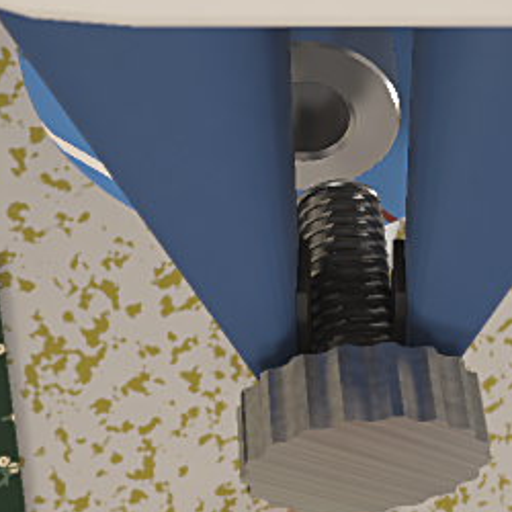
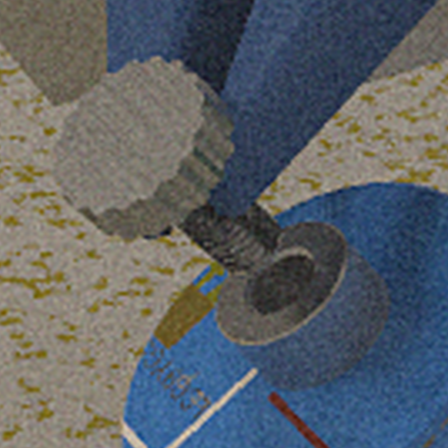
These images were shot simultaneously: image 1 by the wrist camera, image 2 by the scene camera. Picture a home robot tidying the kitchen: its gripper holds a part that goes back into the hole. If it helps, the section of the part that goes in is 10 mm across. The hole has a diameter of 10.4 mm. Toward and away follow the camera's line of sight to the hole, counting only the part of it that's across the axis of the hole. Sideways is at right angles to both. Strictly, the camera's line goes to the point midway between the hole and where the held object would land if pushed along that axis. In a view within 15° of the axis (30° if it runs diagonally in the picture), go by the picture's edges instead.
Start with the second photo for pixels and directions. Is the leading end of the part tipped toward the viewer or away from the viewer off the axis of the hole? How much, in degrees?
away, 9.1°

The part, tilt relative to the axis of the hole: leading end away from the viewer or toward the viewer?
away

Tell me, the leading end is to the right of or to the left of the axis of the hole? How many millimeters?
0 mm

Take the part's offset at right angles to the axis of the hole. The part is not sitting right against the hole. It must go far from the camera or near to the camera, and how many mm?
Far from the camera, by 4 mm.

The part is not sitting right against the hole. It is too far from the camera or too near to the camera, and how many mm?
Too near to the camera, by 4 mm.

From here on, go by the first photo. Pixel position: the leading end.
(336, 204)

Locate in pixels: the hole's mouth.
(304, 122)

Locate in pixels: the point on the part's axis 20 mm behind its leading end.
(354, 366)

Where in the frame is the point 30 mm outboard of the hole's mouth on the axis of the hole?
(309, 329)

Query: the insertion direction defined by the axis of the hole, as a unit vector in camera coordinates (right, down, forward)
[-0.04, -0.77, 0.63]

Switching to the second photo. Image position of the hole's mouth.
(279, 281)

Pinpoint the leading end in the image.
(252, 246)

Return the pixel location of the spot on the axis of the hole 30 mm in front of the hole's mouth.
(159, 149)

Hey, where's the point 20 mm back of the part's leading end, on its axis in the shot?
(173, 175)

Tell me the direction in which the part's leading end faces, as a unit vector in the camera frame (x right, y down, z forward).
[0.62, 0.47, 0.63]

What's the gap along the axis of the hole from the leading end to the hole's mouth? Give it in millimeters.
11 mm

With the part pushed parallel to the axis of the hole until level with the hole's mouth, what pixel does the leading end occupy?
(294, 292)

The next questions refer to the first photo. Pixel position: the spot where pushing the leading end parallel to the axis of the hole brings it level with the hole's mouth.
(333, 140)
